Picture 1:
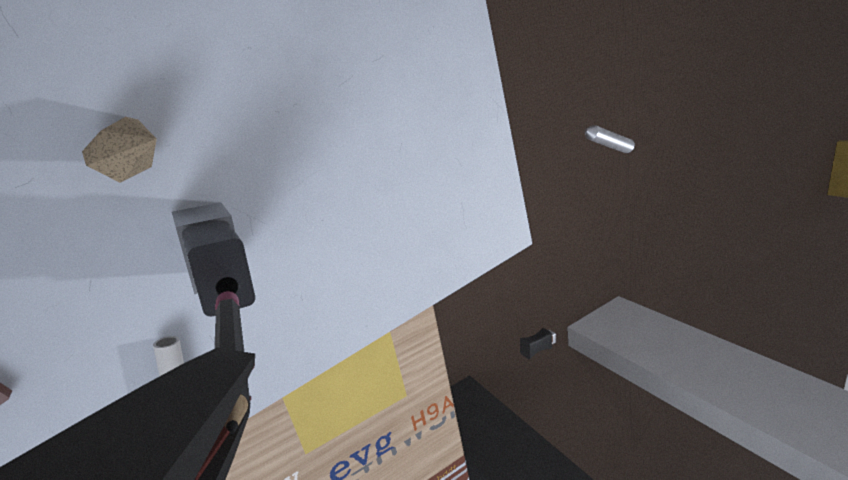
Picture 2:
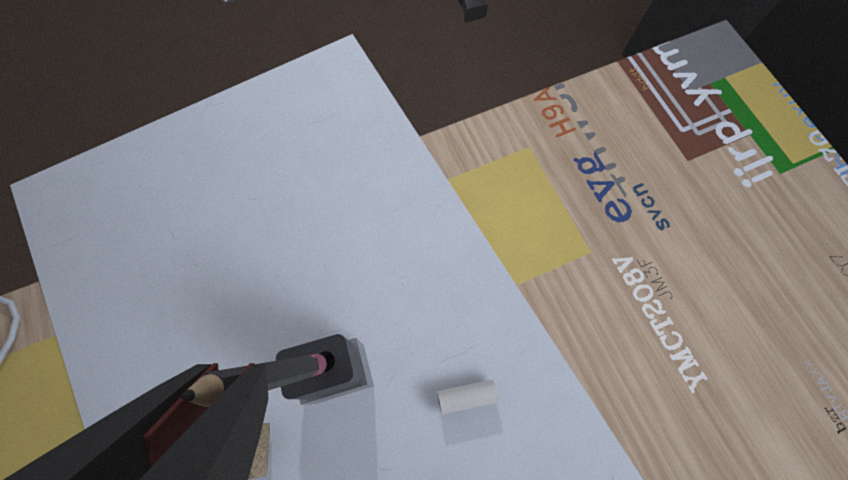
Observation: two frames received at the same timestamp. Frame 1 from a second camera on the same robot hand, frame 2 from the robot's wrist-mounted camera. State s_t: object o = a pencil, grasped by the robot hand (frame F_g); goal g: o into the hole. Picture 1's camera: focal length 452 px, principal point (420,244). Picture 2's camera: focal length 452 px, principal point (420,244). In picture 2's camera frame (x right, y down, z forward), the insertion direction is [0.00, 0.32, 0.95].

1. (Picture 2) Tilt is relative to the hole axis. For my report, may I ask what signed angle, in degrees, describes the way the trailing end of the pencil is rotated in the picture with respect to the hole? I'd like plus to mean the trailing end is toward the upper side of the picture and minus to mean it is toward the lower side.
-8°

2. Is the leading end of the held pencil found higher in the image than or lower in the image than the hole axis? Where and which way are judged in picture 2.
lower

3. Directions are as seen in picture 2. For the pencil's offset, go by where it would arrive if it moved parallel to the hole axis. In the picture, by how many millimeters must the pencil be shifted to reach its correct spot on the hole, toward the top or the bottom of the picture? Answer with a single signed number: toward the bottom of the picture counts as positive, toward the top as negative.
-3 mm

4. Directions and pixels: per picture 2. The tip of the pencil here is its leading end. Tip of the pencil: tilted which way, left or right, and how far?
4° to the right

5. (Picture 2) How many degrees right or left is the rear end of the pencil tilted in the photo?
4° left.
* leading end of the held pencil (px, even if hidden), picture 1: (227,301)
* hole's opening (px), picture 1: (227,287)
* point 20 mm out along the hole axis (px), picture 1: (234,302)
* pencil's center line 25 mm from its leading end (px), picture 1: (228,319)
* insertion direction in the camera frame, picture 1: [-0.51, -0.26, 0.82]
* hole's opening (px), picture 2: (324,361)
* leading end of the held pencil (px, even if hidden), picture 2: (316,364)
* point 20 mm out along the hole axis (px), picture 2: (315,358)
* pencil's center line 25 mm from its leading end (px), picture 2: (299,368)
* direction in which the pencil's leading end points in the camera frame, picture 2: [0.08, 0.19, 0.98]
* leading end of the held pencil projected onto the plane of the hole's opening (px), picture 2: (324,366)
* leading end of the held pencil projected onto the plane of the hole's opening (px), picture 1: (221,288)
